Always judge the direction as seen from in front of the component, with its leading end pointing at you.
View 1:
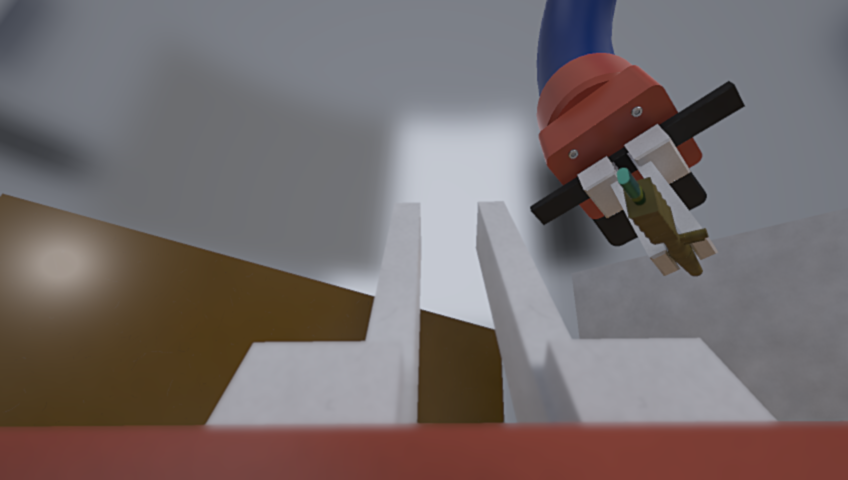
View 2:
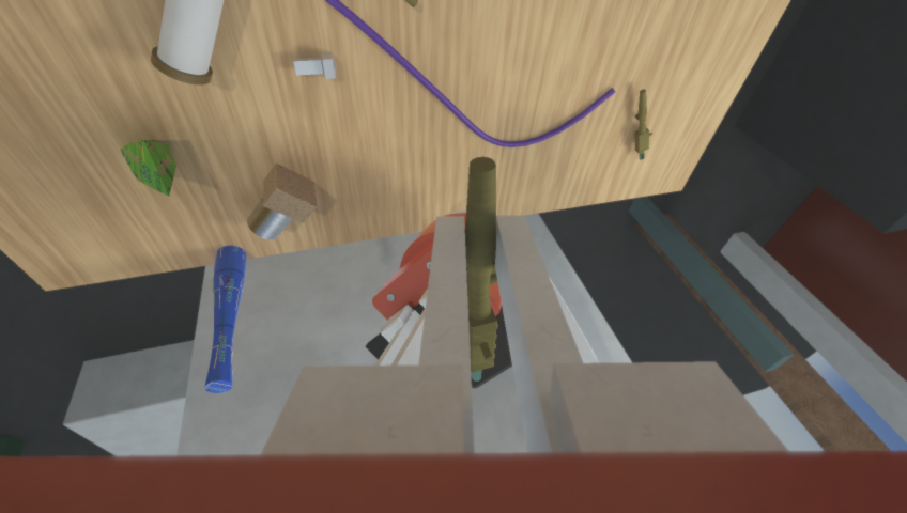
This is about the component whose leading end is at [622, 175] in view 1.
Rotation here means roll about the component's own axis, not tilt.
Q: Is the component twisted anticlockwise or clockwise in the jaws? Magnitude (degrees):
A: clockwise, 16°
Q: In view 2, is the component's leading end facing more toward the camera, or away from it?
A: away
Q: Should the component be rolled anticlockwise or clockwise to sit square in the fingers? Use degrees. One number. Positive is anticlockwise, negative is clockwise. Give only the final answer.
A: 16
